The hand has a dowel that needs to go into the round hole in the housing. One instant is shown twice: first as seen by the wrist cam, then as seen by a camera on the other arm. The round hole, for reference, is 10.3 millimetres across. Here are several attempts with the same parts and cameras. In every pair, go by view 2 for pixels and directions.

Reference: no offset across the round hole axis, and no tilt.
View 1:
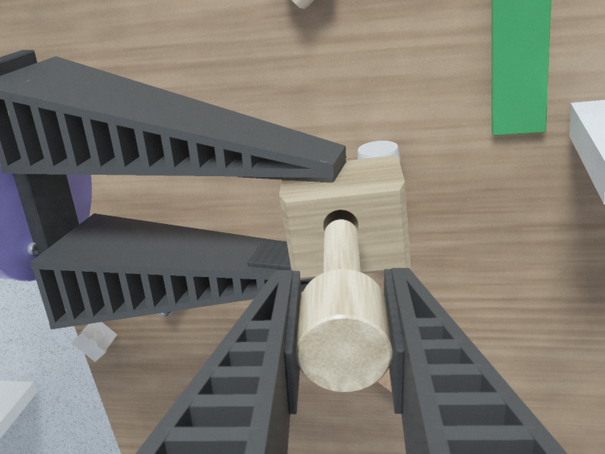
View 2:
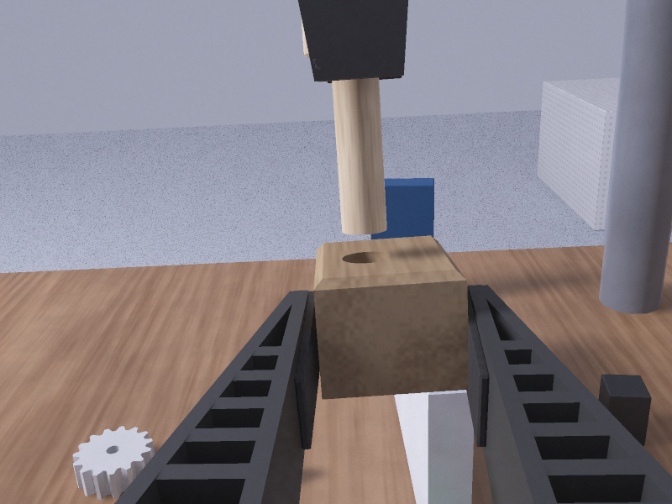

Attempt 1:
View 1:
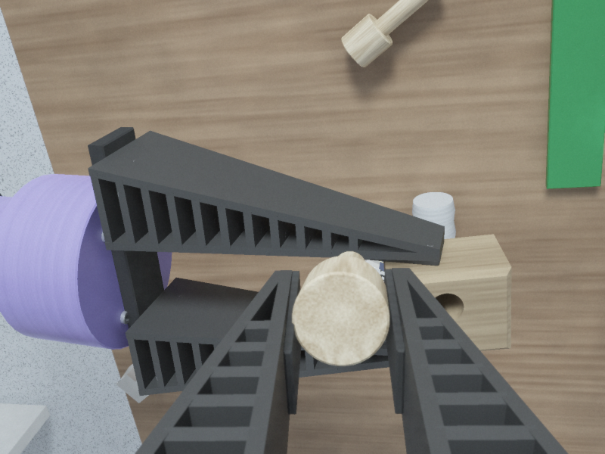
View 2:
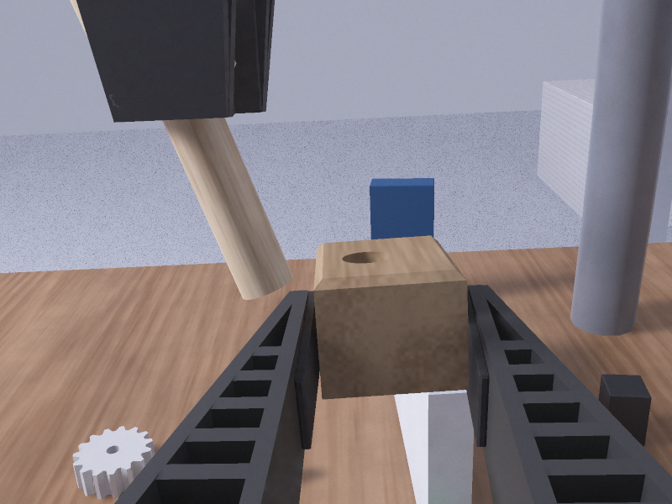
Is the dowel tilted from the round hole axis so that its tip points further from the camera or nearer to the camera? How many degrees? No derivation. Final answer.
further, 1 degree
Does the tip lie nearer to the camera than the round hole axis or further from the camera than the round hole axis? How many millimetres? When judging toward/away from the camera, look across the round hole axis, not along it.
nearer, 26.6 mm
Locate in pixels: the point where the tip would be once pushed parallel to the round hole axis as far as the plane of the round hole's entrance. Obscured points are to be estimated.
[269, 300]
